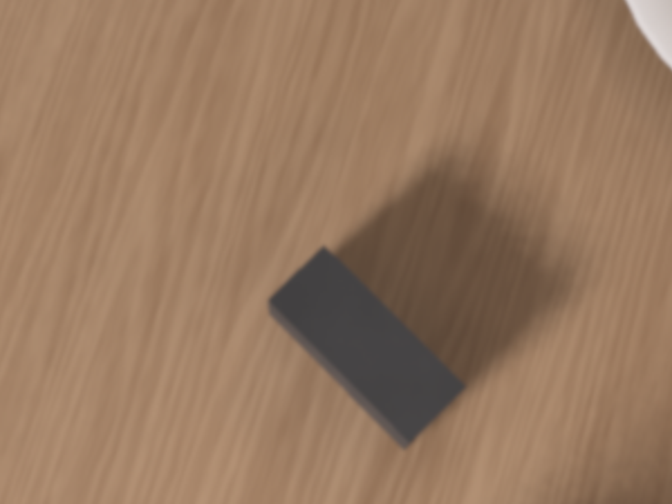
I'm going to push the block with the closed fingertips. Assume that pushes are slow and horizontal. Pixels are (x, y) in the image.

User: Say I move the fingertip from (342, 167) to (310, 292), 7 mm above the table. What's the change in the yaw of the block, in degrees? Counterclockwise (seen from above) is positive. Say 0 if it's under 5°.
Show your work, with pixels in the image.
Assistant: In the image, it goes mostly down.
The center of mass is at (364, 349).
The push's line passes left of the center of mass.
Pushing down, left of the center of mass, turns it counterclockwise.
Answer: 22
